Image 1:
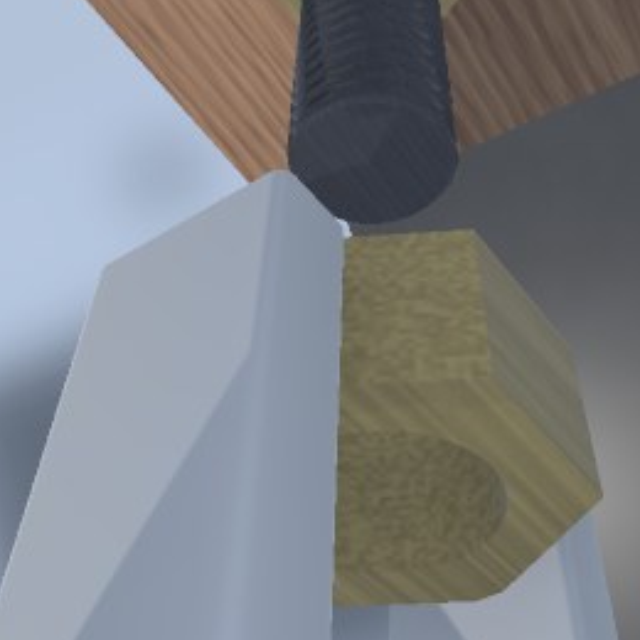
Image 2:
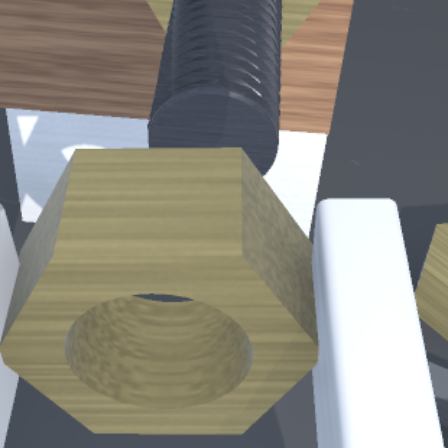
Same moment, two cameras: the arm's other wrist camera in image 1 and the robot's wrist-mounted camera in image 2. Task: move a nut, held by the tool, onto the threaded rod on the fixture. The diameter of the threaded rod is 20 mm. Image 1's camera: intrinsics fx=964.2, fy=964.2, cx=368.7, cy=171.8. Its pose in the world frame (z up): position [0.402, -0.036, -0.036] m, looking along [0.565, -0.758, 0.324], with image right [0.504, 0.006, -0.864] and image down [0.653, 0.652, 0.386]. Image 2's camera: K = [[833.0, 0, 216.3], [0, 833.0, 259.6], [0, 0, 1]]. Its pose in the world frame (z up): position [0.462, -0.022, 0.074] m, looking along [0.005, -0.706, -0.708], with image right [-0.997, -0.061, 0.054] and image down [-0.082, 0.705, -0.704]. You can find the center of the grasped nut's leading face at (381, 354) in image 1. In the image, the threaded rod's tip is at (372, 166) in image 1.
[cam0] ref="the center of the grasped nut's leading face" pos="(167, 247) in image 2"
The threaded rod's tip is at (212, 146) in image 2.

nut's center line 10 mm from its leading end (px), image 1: (382, 439)
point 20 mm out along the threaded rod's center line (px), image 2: (202, 240)
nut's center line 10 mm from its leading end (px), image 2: (162, 308)
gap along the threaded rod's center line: 23.5 mm
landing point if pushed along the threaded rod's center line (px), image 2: (184, 135)
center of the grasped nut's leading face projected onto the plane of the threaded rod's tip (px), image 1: (378, 195)

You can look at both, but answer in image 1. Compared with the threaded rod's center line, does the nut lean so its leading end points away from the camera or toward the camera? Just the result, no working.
away

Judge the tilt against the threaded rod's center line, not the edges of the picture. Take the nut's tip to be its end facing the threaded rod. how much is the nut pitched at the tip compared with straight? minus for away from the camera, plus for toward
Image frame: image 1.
-3°

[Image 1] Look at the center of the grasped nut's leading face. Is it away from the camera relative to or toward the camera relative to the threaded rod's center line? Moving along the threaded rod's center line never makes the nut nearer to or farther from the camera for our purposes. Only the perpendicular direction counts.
away

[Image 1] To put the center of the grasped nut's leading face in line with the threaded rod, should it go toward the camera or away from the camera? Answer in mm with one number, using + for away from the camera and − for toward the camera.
-4.5

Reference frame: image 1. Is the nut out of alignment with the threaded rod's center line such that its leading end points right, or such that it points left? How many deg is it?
0°

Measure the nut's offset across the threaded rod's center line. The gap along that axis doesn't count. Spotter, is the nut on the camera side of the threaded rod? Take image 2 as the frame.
Yes

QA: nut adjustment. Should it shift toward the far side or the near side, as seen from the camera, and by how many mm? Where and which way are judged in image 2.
Far side, 1.3 mm
